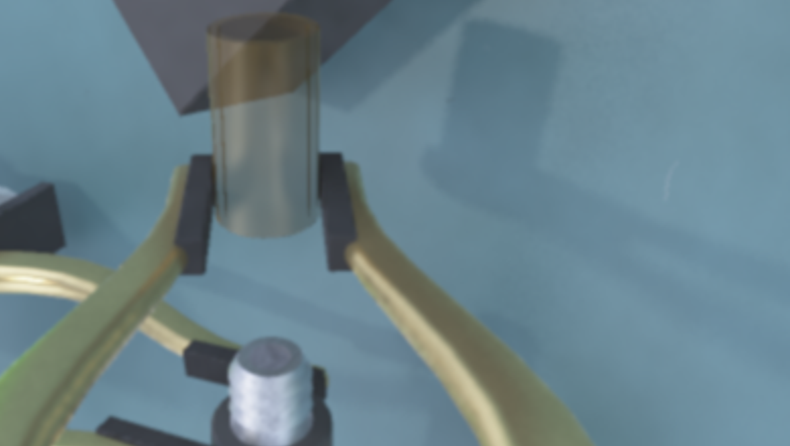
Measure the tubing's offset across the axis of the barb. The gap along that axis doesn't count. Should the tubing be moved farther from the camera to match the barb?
No
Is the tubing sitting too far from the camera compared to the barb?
Yes
